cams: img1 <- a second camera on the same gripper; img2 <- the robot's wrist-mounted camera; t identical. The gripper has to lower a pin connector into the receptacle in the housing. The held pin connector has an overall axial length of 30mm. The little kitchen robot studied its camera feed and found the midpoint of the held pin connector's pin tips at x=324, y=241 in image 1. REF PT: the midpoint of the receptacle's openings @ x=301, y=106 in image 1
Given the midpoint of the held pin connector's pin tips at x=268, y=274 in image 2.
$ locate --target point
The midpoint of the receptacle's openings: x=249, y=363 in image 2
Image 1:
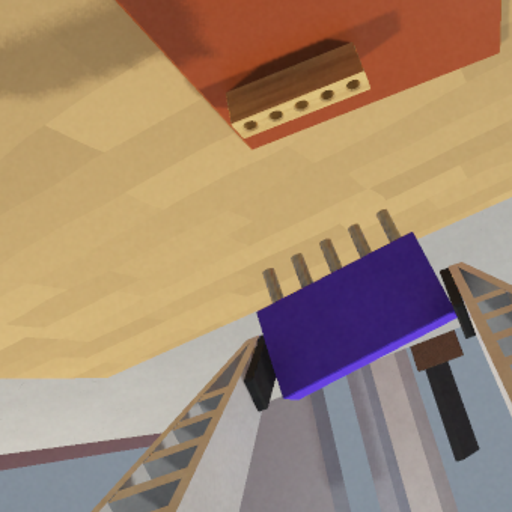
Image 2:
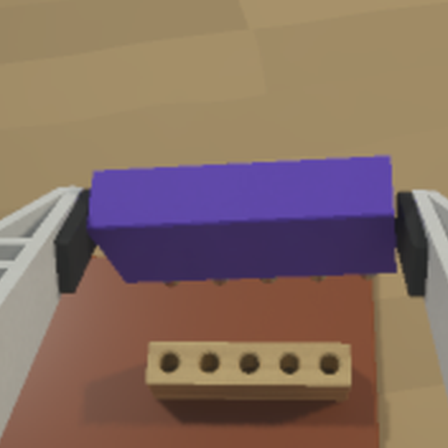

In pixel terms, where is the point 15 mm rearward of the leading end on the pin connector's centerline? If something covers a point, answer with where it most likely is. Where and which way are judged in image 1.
x=347, y=296

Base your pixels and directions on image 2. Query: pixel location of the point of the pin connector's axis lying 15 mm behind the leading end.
x=254, y=236

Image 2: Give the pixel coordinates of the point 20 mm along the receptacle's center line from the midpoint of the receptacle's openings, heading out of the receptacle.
x=245, y=331

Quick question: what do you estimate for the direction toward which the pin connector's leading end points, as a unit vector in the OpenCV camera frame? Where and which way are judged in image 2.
[0.12, 0.50, 0.86]

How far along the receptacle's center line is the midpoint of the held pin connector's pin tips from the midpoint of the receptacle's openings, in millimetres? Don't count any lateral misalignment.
40 mm

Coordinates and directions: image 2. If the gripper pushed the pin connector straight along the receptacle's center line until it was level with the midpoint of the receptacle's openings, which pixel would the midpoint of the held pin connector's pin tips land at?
x=271, y=349

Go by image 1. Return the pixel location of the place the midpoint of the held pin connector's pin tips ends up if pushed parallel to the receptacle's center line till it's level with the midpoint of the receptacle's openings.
x=291, y=116

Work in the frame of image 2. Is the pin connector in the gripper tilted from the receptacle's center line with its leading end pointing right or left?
right

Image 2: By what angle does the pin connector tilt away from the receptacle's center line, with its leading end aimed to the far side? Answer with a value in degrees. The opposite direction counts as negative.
-1

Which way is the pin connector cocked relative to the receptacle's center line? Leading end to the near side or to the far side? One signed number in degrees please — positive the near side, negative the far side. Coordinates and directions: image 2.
1

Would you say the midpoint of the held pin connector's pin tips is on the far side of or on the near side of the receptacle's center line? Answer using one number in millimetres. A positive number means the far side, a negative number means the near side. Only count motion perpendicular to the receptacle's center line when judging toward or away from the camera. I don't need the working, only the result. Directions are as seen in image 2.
2

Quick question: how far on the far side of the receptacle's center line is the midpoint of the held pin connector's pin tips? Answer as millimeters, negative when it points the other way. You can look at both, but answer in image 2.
2

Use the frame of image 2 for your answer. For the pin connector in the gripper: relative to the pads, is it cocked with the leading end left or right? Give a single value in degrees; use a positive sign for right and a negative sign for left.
7

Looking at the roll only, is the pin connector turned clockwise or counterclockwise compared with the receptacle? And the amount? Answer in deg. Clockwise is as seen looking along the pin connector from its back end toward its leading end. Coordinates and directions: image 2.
0 degrees

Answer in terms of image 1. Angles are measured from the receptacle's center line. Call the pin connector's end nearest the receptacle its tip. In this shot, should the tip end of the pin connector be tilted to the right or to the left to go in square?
It should be tilted to the right.

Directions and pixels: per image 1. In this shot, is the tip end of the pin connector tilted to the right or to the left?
It's tilted to the left.

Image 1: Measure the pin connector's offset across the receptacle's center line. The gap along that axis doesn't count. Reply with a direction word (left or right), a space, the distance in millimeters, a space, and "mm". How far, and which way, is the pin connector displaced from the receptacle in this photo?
left 4 mm
